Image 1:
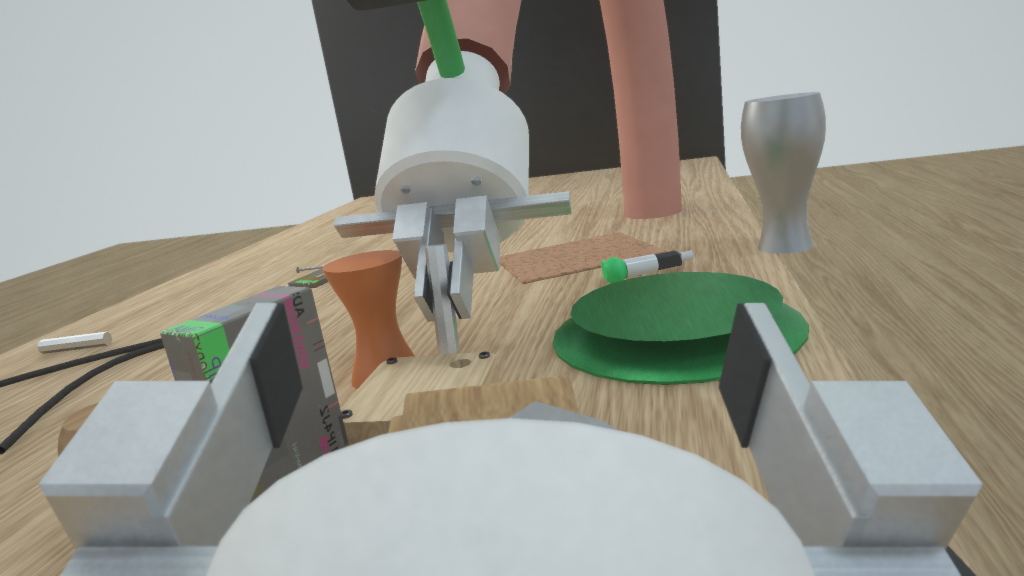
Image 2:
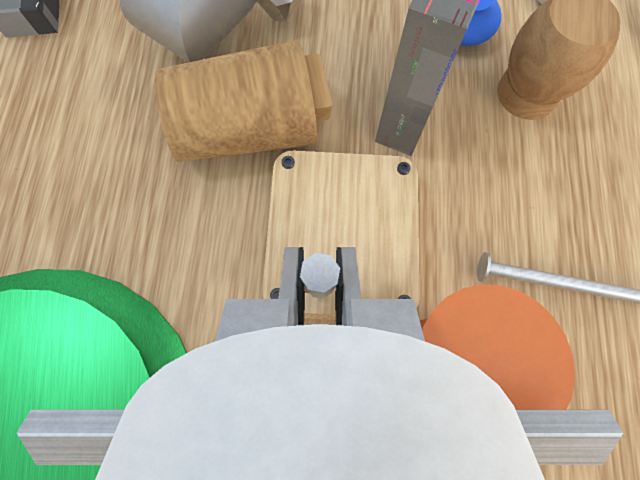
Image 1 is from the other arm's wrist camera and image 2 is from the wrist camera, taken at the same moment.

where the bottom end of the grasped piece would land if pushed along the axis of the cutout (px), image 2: (319,287)
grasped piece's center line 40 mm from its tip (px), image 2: (320,275)

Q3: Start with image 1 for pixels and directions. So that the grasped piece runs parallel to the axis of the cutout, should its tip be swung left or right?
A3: right
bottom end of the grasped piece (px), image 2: (320,285)
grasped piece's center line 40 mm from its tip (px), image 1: (437,262)
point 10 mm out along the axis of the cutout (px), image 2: (305,273)
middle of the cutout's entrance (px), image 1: (460,363)
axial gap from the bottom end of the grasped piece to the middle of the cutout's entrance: 5.0 mm
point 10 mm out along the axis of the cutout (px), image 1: (456,342)
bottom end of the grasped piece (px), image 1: (449,351)

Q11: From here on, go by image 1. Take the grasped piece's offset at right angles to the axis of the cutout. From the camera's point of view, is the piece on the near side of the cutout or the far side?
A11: The far side.

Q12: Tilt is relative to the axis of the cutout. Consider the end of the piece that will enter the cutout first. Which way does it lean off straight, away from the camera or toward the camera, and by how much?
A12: Toward the camera, 7.4°

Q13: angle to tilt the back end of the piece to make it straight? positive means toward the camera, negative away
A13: +7.4°
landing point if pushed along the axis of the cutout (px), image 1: (451,361)
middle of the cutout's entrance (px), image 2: (306,279)
